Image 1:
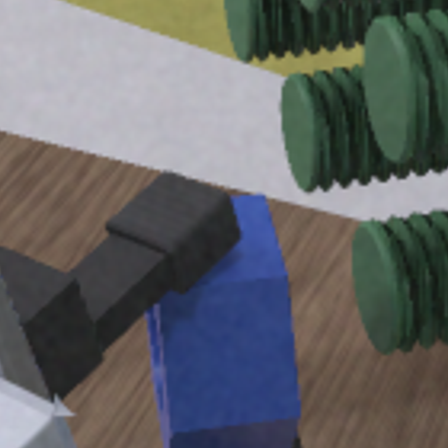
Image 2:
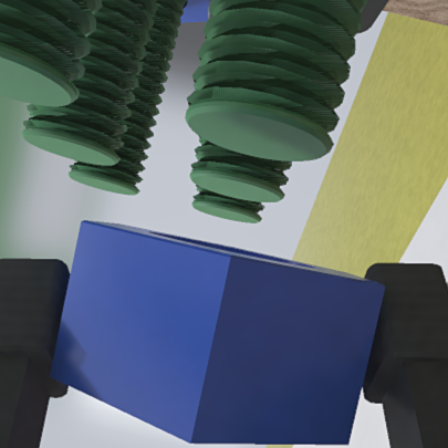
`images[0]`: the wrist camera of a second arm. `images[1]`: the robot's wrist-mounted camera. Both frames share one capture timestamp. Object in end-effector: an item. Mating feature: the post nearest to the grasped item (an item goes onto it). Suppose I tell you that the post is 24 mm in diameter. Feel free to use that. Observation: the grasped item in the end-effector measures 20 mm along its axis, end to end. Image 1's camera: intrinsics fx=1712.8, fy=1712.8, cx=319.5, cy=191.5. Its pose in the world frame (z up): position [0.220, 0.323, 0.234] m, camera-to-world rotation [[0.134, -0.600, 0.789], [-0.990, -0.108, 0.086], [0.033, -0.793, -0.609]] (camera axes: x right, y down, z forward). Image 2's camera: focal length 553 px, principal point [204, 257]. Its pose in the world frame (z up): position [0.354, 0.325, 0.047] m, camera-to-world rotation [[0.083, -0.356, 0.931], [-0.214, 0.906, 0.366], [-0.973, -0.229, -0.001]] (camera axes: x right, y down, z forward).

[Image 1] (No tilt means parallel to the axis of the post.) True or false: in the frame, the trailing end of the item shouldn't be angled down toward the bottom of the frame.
False

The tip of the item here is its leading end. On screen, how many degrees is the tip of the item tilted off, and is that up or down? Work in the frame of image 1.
3°, down

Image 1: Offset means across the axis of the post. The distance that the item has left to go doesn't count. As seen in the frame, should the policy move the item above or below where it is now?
Above

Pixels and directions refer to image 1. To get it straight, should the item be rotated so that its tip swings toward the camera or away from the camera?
Away from the camera

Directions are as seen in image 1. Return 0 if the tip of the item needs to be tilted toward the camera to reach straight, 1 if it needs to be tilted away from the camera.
1

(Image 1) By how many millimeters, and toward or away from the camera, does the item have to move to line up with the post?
3.8 mm away from the camera.

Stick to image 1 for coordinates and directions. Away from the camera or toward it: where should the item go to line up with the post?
Away from it
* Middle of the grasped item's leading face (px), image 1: [277, 326]
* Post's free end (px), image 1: [370, 289]
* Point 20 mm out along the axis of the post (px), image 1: [257, 308]
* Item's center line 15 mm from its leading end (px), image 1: [187, 337]
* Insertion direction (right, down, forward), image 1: [0.96, -0.15, 0.25]
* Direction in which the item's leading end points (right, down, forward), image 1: [0.98, -0.11, 0.16]
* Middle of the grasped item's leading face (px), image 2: [232, 249]
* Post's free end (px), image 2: [256, 139]
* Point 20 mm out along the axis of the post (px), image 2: [227, 264]
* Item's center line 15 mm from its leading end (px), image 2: [210, 350]
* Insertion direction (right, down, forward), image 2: [0.23, -0.97, 0.05]
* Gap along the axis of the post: 17.9 mm
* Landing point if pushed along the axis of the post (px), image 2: [259, 129]
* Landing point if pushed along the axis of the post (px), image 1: [380, 308]

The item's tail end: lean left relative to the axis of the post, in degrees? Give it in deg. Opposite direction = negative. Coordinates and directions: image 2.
-1

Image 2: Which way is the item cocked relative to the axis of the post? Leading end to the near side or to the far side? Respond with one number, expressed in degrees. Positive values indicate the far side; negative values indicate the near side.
-6
